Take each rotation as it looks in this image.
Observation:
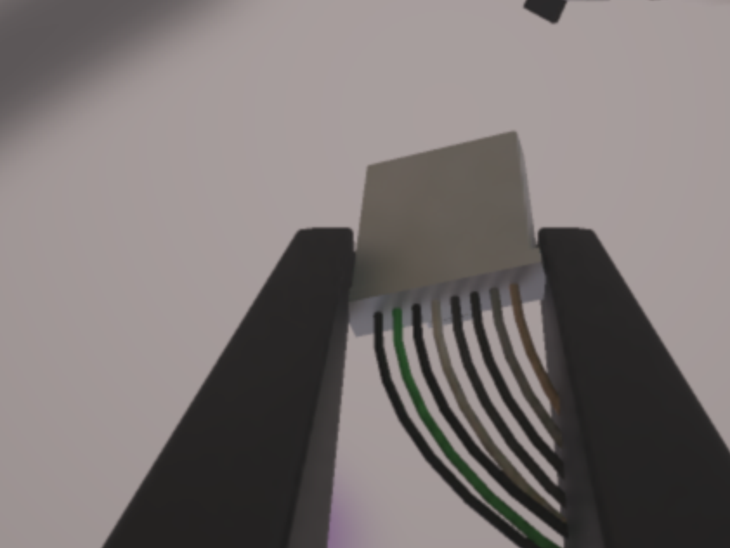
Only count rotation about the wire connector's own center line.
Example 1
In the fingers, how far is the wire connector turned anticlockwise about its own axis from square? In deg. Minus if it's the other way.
16
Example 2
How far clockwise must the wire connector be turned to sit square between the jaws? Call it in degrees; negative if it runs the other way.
16
